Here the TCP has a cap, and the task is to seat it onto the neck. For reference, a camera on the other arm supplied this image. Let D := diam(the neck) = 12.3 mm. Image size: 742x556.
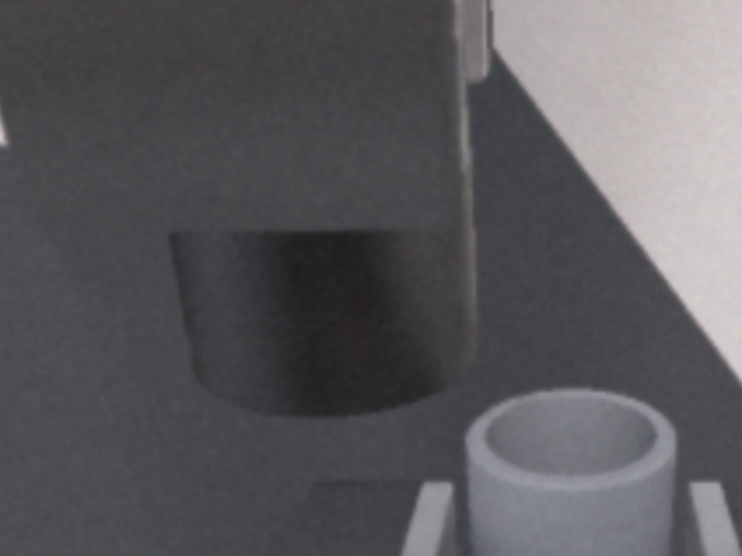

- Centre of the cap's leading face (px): (337, 356)
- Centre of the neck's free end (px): (570, 434)
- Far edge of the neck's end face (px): (560, 388)
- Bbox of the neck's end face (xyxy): [466, 388, 676, 485]
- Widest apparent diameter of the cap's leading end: 285 px
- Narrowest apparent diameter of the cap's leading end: 117 px
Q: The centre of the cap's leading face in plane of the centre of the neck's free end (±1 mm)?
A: Yes
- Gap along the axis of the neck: 0.1 mm
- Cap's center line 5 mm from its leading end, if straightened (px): (329, 282)
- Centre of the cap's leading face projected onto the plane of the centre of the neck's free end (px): (337, 358)
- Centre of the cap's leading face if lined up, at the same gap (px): (570, 431)
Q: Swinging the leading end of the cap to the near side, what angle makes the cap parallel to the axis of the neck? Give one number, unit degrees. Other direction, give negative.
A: 0
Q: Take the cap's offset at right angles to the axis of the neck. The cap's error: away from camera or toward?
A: Away from the camera.
